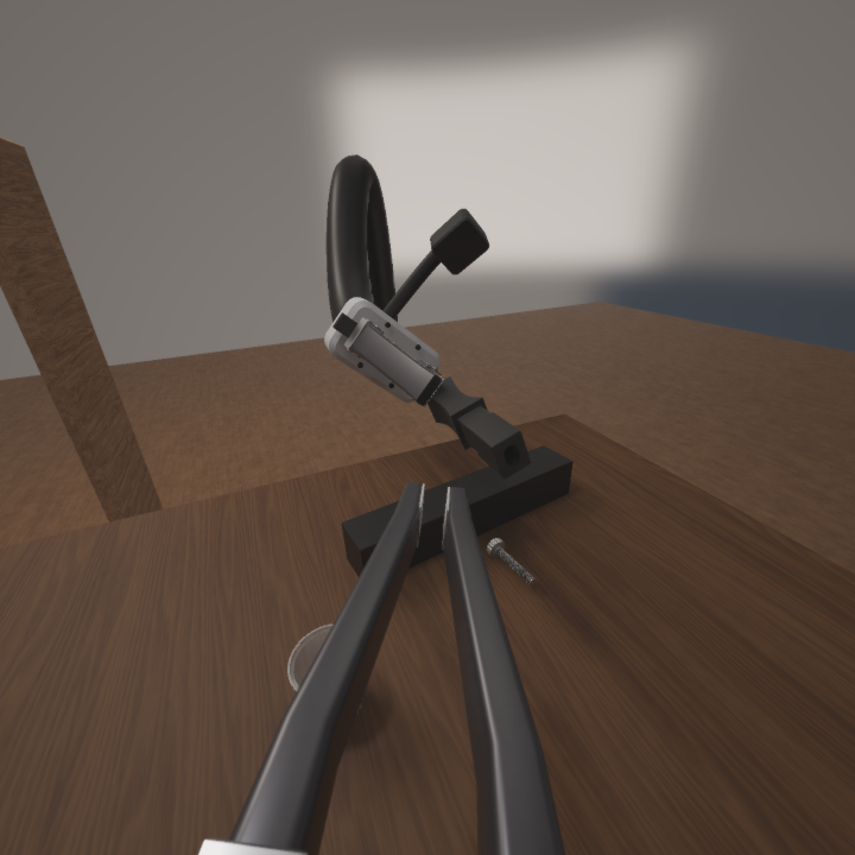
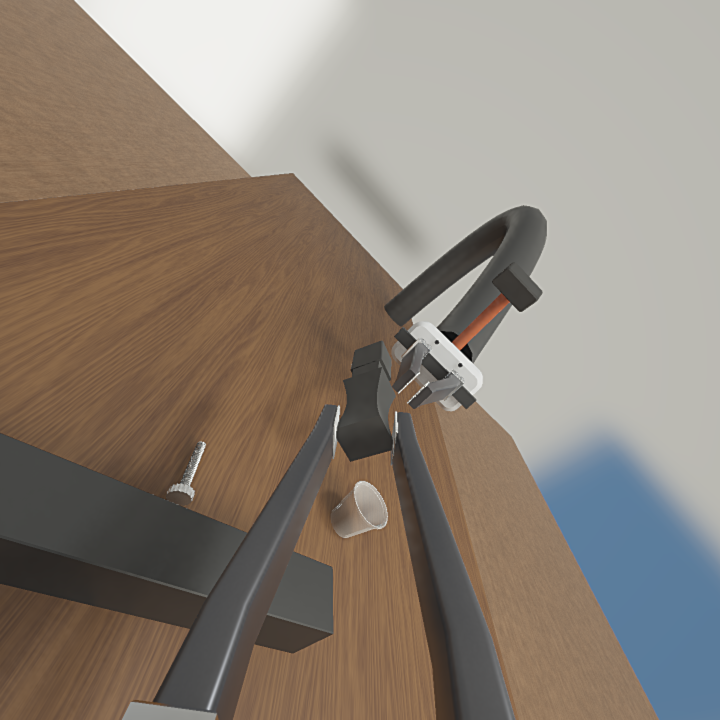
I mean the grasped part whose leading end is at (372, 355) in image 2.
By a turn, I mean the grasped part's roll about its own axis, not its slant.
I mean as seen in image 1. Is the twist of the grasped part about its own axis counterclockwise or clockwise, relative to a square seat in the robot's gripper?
clockwise
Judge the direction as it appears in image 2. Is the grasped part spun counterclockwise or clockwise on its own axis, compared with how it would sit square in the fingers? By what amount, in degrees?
counterclockwise, 28 degrees
